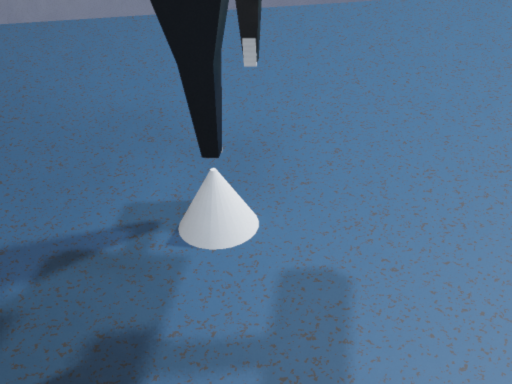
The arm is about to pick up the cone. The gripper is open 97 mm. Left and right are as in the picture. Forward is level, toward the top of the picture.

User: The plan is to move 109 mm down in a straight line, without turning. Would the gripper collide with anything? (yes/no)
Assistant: yes
